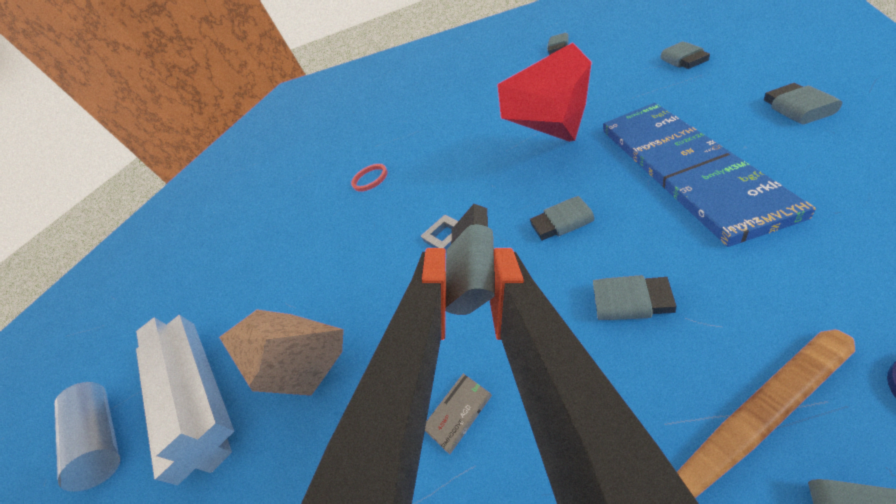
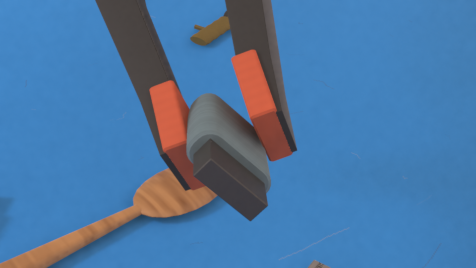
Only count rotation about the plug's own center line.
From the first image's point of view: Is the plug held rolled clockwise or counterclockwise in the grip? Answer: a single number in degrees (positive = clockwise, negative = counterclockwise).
26
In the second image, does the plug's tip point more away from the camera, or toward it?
Toward
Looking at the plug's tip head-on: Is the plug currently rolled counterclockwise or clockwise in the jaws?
Counterclockwise
